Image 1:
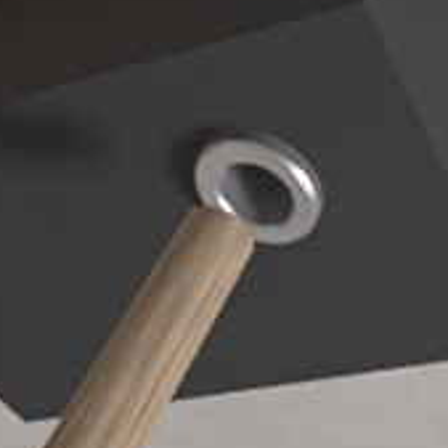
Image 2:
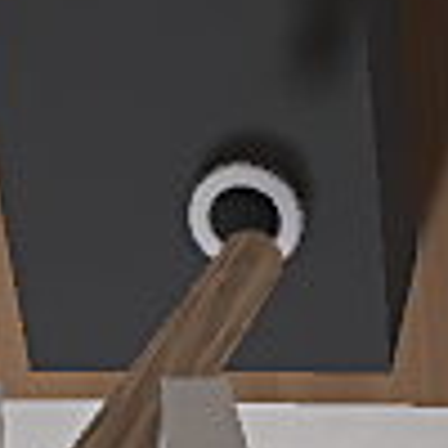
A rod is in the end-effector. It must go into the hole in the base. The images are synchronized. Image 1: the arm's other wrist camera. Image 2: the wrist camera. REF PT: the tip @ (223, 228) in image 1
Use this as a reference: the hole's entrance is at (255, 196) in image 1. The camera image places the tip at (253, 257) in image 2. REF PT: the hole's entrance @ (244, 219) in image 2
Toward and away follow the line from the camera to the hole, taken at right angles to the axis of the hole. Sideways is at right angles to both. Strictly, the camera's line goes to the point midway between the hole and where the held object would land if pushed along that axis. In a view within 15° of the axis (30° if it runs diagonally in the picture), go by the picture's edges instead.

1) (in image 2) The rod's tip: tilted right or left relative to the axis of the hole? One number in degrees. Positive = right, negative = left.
4

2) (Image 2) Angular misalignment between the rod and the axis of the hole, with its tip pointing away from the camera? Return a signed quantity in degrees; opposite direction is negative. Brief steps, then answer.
Tip at (253, 257)
30 mm back along its center line: (185, 358)
If it were straight, that would be at (193, 390)
The difference has a component of 24.3 px towards the camera
At about 9.42 px/mm, that's 24.3 / 9.42 = 2.6 mm
Its back end leans asin(2.6 / 30) = 5° that way, so its tip points away from the camera
Answer: 5
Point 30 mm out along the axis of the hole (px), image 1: (154, 408)
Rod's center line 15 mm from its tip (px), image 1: (157, 340)
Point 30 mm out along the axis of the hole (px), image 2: (186, 338)
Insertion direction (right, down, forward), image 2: [0.34, -0.55, 0.76]
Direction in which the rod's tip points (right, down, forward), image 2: [0.37, -0.46, 0.81]
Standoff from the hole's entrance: 8.6 mm
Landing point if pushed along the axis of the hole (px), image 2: (267, 227)
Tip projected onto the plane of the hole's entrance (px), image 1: (249, 175)
